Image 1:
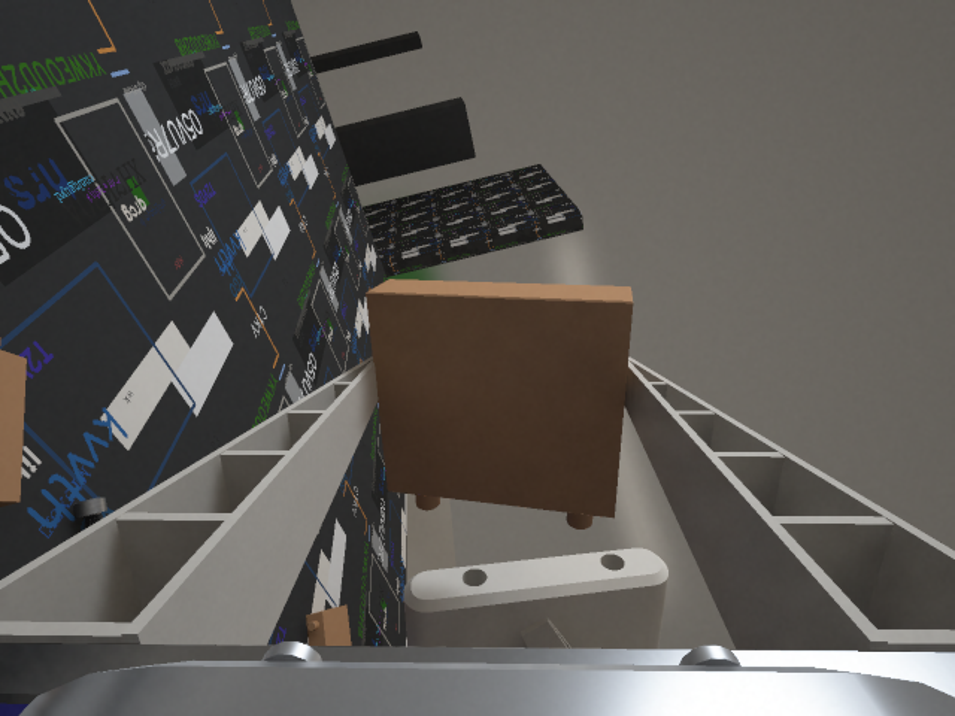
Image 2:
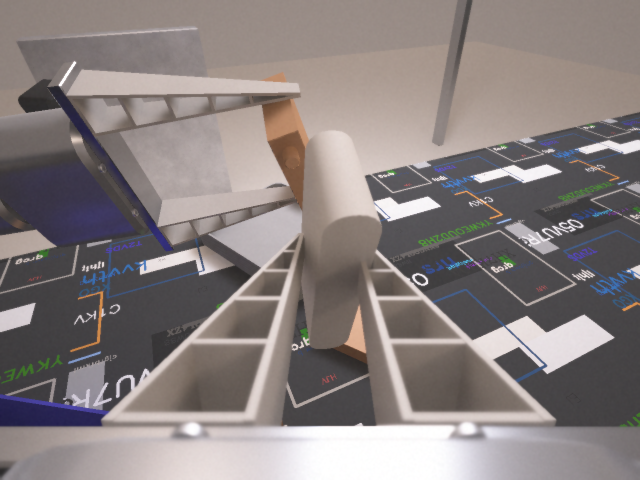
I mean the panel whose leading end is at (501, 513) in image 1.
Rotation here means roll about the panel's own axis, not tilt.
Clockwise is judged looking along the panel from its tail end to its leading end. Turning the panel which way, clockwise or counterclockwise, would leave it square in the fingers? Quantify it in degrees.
counterclockwise, 11.3 deg
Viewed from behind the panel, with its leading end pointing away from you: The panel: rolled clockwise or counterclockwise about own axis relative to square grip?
clockwise
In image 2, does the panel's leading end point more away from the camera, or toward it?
toward
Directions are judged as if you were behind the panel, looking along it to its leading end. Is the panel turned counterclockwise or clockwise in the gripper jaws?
clockwise
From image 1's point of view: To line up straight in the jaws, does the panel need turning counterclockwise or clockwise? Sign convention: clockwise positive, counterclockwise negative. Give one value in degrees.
-11.3
